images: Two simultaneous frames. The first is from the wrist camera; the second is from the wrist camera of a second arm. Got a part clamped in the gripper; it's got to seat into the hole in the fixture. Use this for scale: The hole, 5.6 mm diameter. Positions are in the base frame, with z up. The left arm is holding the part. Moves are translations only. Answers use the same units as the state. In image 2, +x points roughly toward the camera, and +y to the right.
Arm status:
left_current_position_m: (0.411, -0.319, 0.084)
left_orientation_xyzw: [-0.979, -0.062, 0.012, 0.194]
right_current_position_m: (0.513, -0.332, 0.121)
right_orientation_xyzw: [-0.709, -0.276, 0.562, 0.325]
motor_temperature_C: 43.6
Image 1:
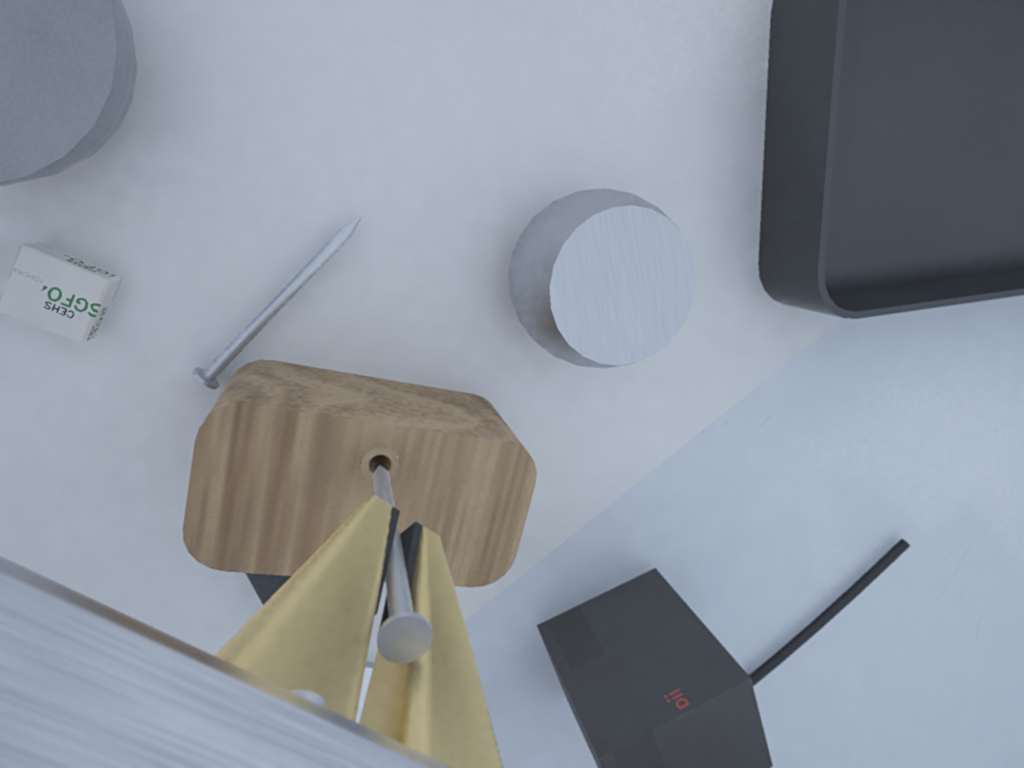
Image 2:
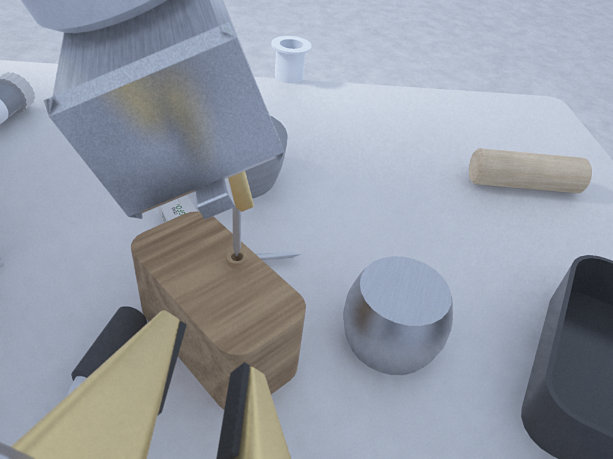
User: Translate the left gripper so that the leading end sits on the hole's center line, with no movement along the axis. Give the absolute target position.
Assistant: (0.411, -0.319, 0.084)
